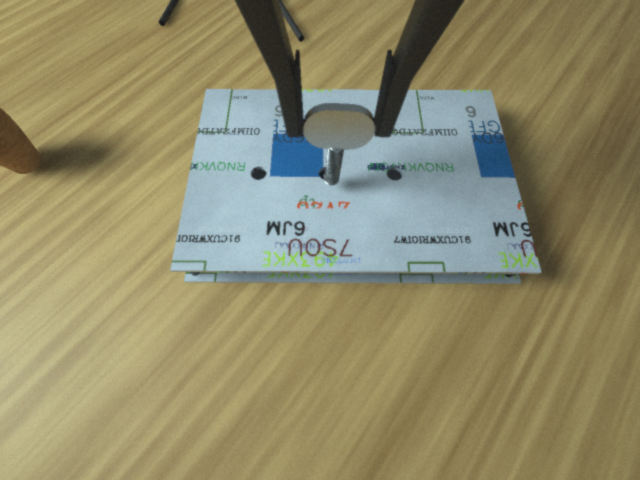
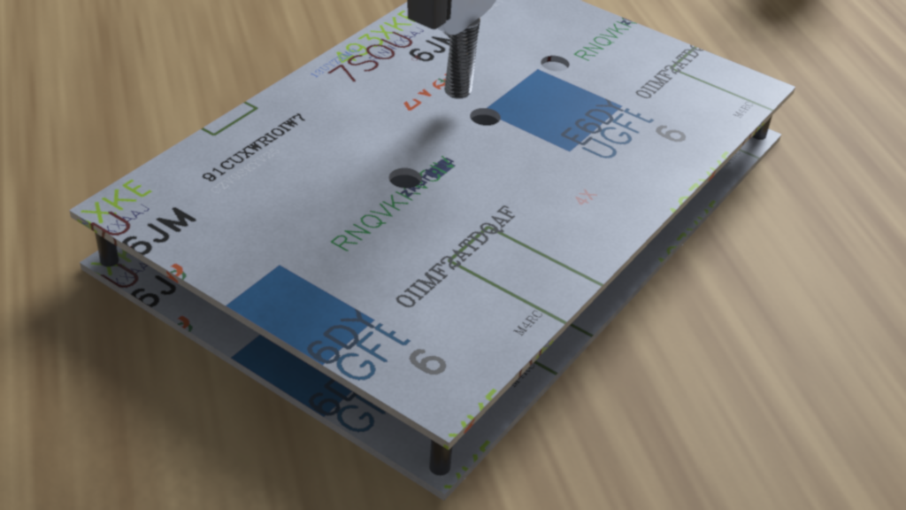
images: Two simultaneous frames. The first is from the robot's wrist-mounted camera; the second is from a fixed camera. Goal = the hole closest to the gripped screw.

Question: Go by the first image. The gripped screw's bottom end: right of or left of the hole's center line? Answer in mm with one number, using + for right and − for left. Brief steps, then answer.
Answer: Tip at (331, 180), hole at (326, 173)
Gap along the axis ≈ 6.3 mm
Pushed straight in, it lands at (331, 186)
Its miss has a component of 5.1 px right
Scale that way ≈ 1.8 px/mm
Offset = 5.1 / 1.8 = 2.8 mm
Final answer: +2.8
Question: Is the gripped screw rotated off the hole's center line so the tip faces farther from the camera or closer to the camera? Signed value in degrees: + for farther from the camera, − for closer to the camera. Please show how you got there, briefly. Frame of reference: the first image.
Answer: If it were straight, the gripped screw would be seen about 34° from end-on
It's seen about 39° from end-on
Its tail end leans 39 - 34 = 5° farther from the camera, so its tip points closer to the camera
Final answer: -5
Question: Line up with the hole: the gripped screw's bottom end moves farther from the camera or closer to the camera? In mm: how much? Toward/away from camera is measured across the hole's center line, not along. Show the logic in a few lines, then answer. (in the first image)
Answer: The first image: tip at (331, 180), hole at (326, 173)
The second image: tip at (457, 91), hole at (485, 116)
Let g be the gap along the axis, d the offset away from the first image's camera, and s the offset to the right in the first image
s ≈ 2.8 mm
In the first image it looks -3.4 mm out along the axis: 0.58 g + 0.82 d - 0.01 s = -3.4
In the second image it looks 6.6 mm out along the axis: 0.82 g - 0.32 d - 0.47 s = 6.6
Solving: g = 6.3 mm, d = -8.6 mm
Final answer: 8.6 mm farther
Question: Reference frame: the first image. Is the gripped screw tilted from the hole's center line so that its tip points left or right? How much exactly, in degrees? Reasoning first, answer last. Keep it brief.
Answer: Tip at (331, 180)
30 mm back along its center line: (337, 137)
If it were straight, that would be at (333, 142)
The difference has a component of 3.6 px right
At about 2.22 px/mm, that's 3.6 / 2.22 = 1.6 mm
Its tail end leans asin(1.6 / 30) = 3° that way, so its tip points left
Final answer: 3° left
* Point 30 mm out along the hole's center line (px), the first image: (327, 136)
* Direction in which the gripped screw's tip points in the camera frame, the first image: [-0.06, 0.48, 0.88]
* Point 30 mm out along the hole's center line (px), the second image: (493, 27)
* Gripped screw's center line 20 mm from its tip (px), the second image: (464, 35)
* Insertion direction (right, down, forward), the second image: [-0.06, 0.75, 0.66]
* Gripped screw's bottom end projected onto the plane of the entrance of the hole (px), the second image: (456, 109)
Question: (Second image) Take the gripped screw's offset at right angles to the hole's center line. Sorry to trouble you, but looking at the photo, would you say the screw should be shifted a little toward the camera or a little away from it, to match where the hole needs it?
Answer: toward
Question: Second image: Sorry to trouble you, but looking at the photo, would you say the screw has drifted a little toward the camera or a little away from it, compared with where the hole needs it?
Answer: away
